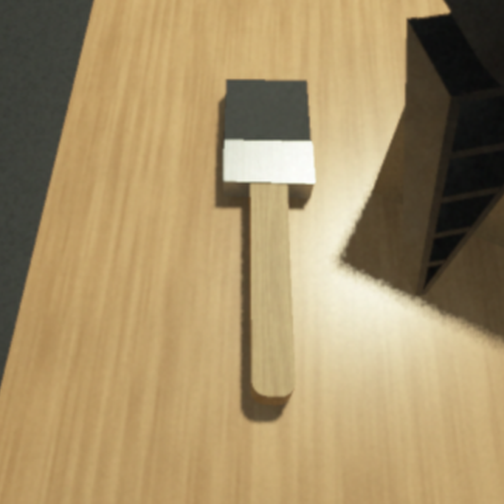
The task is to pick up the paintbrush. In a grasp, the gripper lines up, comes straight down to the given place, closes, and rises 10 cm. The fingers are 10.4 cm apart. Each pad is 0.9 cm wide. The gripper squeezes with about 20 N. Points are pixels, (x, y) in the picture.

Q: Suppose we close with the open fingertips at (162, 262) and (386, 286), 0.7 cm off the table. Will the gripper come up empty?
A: No
